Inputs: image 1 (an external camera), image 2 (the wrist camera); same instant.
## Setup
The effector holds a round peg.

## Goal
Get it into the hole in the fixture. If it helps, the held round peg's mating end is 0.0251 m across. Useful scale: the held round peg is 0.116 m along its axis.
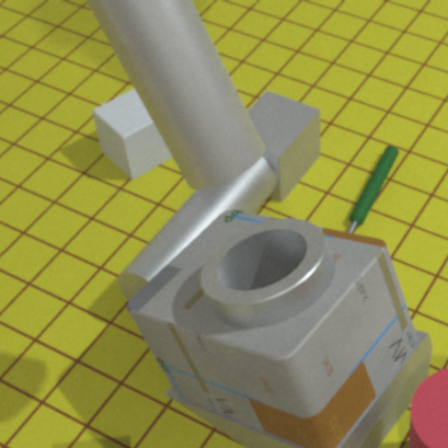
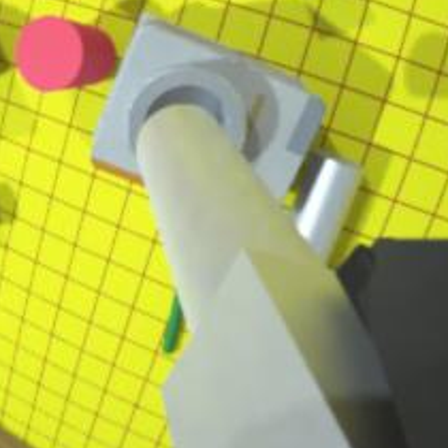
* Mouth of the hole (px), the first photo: (262, 258)
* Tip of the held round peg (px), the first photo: (226, 165)
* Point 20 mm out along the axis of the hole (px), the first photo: (240, 209)
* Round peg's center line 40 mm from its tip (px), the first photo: (161, 41)
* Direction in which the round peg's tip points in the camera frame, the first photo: [0.40, 0.80, 0.44]
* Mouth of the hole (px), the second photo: (186, 128)
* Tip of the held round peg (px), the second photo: (180, 146)
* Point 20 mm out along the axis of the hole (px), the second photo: (191, 143)
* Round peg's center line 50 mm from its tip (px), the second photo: (227, 238)
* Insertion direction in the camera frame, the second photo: [0.00, -0.25, 0.97]
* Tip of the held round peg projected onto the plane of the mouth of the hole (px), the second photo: (174, 115)
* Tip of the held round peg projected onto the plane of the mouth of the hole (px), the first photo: (270, 266)
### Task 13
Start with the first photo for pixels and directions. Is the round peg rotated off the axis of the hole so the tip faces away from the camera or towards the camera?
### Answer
Towards
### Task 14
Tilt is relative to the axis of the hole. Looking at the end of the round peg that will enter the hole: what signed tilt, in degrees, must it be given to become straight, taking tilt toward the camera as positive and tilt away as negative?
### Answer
-9°
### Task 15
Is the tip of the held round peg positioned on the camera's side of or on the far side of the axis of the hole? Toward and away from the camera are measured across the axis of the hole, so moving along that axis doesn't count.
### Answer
Camera's side
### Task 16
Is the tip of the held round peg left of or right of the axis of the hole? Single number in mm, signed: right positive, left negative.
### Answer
1.5
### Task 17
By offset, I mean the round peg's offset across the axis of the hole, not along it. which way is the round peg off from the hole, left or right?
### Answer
right
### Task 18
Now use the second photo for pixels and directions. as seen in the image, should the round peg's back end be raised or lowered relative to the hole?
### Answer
it should be raised.
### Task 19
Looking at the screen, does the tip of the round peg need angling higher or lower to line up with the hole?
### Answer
Lower
